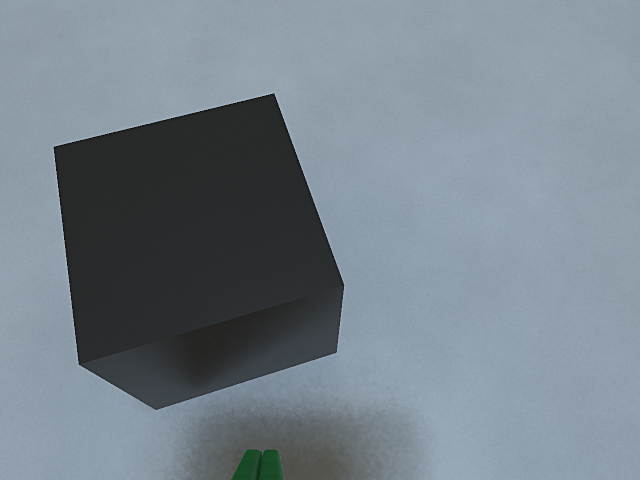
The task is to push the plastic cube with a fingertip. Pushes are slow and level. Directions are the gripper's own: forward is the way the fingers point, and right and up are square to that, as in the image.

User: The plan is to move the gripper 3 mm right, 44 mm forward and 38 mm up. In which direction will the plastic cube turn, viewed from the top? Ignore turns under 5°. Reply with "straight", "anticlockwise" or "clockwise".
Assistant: anticlockwise

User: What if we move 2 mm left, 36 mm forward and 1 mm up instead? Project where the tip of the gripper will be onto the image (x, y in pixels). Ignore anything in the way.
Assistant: (270, 347)
